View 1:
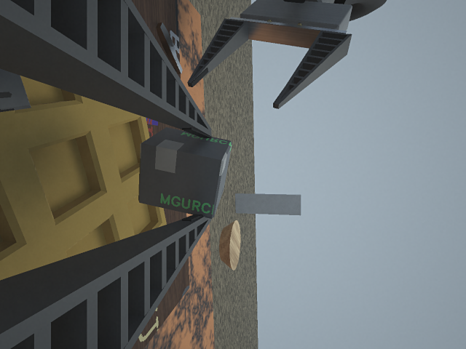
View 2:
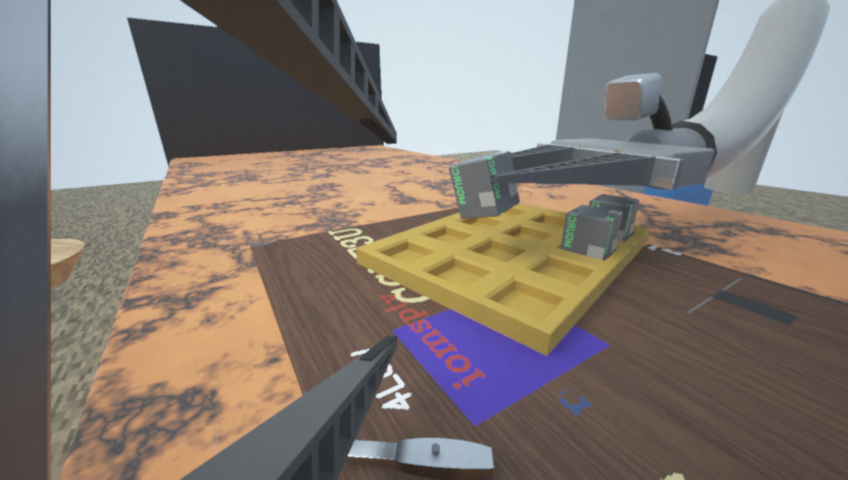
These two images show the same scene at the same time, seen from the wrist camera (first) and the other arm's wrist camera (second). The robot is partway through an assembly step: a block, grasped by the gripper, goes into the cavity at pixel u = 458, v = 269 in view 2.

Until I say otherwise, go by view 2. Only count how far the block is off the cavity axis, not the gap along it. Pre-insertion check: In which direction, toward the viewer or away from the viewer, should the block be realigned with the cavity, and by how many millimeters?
Toward the viewer, 28 mm
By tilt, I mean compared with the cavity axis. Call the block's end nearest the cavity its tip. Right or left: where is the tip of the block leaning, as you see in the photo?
right
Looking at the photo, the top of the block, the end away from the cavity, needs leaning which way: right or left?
right
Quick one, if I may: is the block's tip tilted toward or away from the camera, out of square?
Toward
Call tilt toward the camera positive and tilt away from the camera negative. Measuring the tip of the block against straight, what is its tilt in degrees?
+4°
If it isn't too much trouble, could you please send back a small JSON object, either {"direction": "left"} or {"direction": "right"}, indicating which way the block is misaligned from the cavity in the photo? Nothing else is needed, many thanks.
{"direction": "right"}
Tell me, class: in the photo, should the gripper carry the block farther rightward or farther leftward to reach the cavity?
It should carry it farther leftward.
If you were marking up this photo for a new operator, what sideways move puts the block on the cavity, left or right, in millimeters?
Left, 20 mm
